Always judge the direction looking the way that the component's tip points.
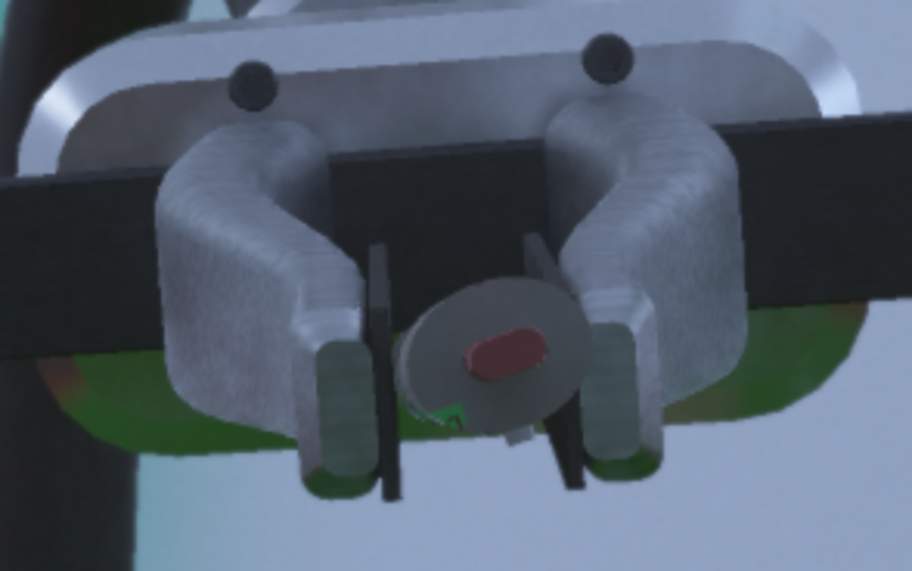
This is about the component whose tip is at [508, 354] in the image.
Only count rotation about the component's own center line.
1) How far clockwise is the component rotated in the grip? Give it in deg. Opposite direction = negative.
16

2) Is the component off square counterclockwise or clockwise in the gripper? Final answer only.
Clockwise
